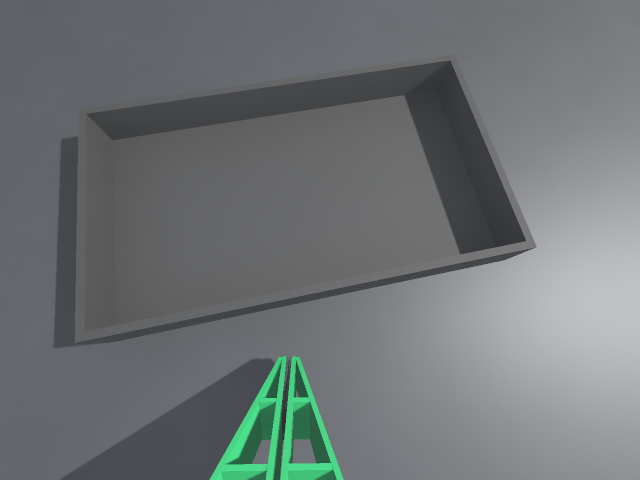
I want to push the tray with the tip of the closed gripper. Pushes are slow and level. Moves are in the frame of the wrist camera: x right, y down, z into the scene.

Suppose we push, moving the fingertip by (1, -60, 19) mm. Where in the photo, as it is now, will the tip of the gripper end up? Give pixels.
(294, 245)

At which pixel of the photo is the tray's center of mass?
(297, 191)

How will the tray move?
It slides along with almost no turn.

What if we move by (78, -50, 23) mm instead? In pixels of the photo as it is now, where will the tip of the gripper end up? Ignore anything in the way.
(434, 263)

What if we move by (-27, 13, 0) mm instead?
(234, 399)
